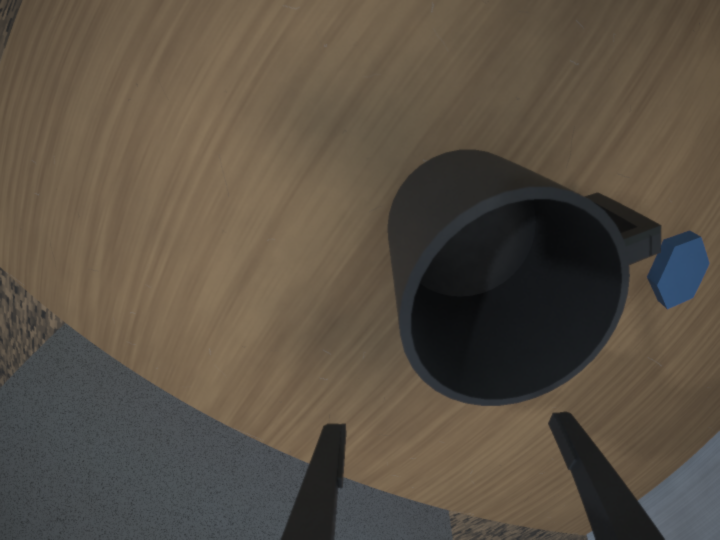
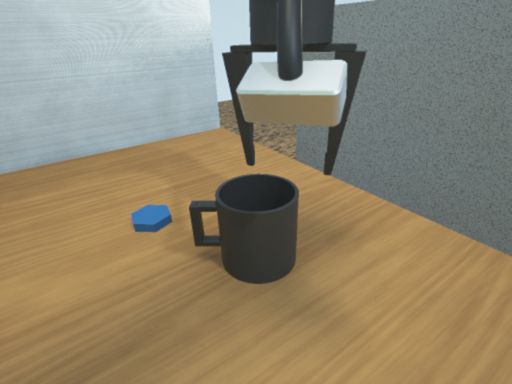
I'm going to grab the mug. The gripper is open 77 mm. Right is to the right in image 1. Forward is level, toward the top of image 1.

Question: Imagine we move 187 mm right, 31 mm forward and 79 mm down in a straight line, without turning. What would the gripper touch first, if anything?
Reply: The mug
